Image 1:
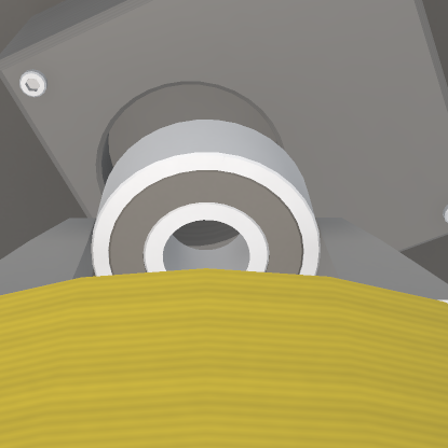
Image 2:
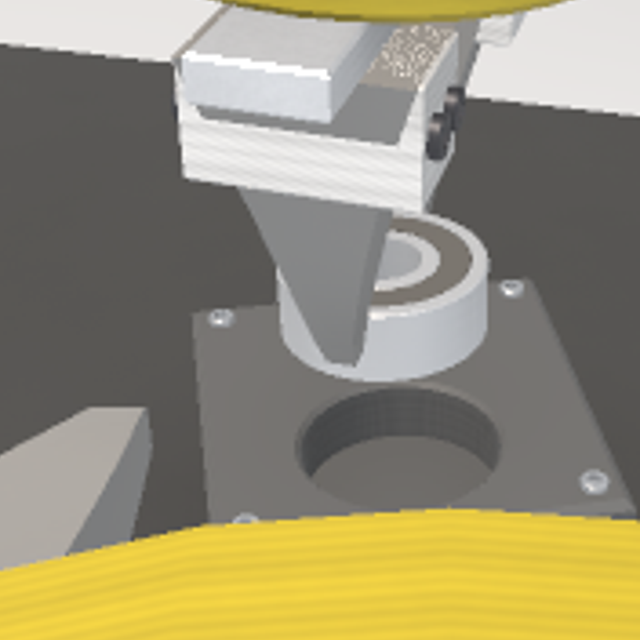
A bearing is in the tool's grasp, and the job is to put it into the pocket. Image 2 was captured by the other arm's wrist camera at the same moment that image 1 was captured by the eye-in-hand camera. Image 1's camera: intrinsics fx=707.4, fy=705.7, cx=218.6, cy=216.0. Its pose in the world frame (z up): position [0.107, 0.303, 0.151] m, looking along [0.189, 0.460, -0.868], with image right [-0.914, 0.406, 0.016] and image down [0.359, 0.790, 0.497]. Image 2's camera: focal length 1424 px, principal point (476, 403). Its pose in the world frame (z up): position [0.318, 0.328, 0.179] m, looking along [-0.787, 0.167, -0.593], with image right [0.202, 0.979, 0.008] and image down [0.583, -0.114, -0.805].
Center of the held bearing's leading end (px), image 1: (205, 216)
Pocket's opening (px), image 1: (191, 172)
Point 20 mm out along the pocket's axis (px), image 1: (189, 227)
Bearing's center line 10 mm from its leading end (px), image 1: (206, 251)
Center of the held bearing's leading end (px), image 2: (384, 322)
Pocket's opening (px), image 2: (400, 441)
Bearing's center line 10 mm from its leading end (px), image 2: (382, 267)
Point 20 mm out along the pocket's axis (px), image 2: (398, 341)
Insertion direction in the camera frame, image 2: [-0.01, 0.80, 0.59]
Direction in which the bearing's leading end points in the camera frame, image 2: [-0.01, 0.81, 0.59]
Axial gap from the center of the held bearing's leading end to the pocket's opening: 21.4 mm
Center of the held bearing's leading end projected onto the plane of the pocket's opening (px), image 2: (388, 429)
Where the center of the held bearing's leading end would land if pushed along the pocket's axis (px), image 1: (205, 158)
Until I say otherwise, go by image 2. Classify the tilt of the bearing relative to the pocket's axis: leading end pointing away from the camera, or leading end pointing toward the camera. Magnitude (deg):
Toward, 0.3°
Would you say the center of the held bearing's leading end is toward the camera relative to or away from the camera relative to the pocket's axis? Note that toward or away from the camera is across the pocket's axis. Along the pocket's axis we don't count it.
Away
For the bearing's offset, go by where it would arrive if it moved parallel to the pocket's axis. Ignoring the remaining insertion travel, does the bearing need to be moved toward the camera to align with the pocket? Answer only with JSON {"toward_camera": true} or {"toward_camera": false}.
{"toward_camera": true}
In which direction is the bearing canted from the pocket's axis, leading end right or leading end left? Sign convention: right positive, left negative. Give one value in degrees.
-0.1
